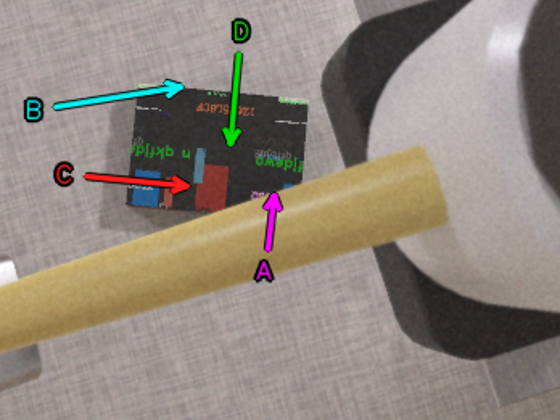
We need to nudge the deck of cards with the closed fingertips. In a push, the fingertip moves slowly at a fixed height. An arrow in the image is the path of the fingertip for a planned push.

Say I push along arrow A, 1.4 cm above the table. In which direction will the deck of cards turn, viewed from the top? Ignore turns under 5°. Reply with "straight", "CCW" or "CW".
CCW
